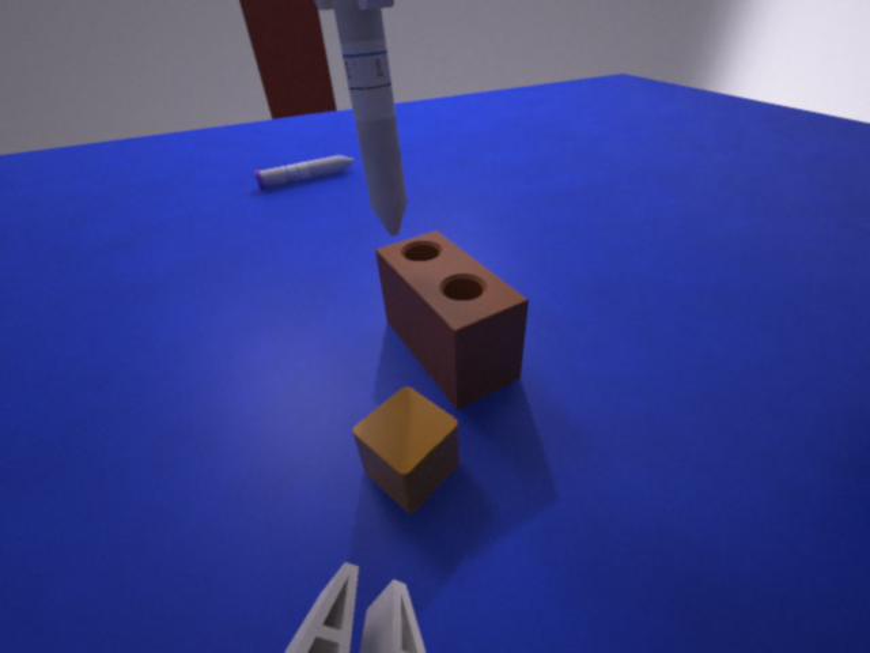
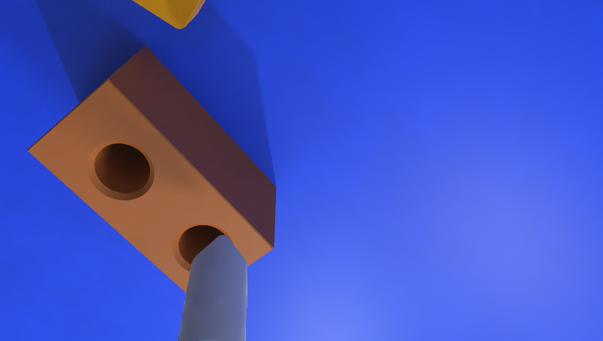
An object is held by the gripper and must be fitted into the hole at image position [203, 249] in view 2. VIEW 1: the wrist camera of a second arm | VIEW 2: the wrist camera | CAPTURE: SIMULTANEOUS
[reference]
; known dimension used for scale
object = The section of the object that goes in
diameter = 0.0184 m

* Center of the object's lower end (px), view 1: (394, 234)
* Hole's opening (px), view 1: (421, 250)
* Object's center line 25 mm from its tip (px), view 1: (386, 187)
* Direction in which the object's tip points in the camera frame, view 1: [0.08, 0.81, 0.58]
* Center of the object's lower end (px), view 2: (222, 240)
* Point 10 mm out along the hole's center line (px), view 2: (199, 264)
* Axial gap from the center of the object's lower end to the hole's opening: 18.4 mm
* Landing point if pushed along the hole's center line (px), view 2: (227, 214)
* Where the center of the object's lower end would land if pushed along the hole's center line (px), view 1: (397, 264)
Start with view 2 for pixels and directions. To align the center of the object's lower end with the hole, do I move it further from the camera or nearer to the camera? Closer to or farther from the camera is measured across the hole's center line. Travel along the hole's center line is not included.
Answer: Further
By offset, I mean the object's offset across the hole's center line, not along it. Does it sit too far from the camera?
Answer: No.
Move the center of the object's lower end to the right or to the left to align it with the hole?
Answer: Left
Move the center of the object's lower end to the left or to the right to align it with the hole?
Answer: Left
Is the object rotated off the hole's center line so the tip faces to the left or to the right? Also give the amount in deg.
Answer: 3° left
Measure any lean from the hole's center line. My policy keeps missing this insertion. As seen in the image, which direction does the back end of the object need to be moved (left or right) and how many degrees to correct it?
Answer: Left, 3 degrees
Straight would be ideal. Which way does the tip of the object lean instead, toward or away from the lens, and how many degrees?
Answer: Toward the lens, 2°
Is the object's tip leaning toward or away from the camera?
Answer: It's leaning toward the camera.
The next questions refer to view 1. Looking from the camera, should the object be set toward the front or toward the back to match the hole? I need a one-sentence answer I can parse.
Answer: It should be set toward the back.
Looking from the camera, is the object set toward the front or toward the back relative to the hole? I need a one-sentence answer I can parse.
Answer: It is set toward the front.
